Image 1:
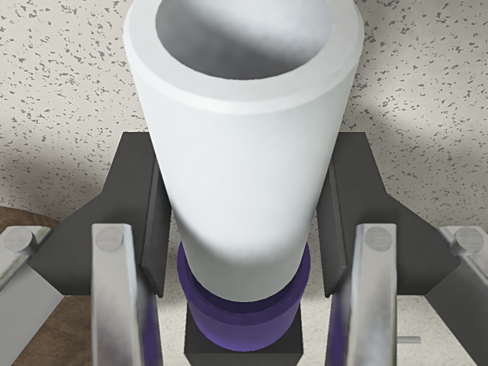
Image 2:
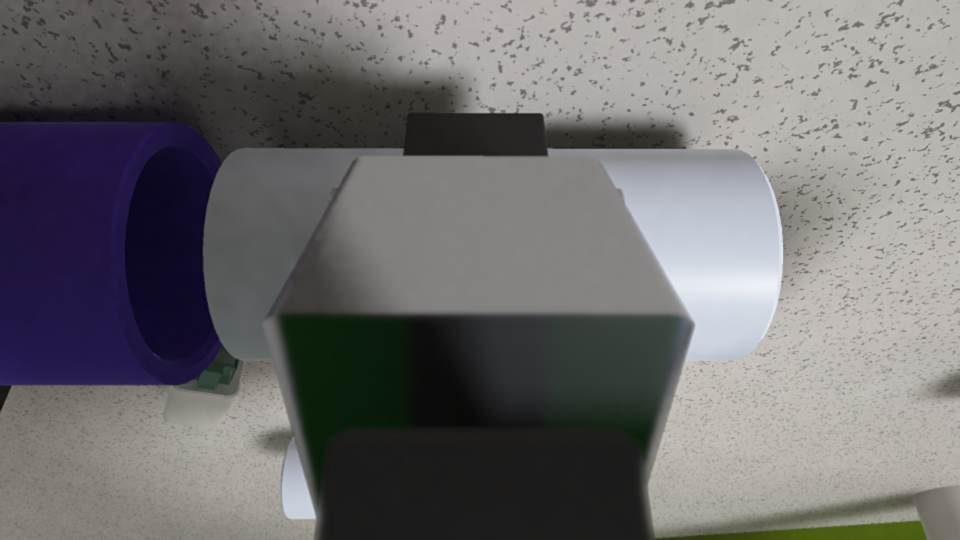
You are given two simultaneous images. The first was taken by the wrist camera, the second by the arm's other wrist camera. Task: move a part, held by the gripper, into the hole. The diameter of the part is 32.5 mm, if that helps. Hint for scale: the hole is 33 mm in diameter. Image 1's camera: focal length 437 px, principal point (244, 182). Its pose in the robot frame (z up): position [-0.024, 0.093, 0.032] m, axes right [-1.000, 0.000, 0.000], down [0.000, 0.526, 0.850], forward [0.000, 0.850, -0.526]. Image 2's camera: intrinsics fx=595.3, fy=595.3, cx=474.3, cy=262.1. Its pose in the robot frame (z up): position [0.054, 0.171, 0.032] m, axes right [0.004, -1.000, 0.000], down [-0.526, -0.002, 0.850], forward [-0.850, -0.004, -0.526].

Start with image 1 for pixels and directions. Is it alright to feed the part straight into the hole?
Yes. It's lined up and straight, so guide it straight in.
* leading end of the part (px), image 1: (244, 244)
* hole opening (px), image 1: (243, 257)
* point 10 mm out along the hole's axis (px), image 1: (243, 243)
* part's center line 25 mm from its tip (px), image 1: (244, 200)
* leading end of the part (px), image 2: (250, 254)
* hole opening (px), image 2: (190, 254)
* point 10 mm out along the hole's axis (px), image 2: (255, 254)
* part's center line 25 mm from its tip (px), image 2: (411, 254)
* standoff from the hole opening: 9.2 mm
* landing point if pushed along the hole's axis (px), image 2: (191, 254)
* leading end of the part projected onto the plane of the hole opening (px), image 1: (244, 256)
